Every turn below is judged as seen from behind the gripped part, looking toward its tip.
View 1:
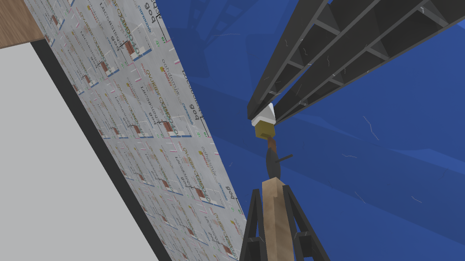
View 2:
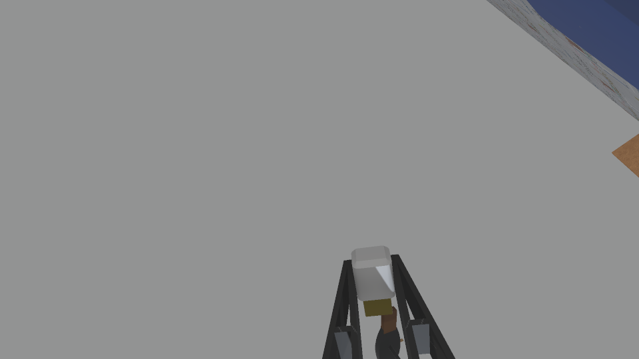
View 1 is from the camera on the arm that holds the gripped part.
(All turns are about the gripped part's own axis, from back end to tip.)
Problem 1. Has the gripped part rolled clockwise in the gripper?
no
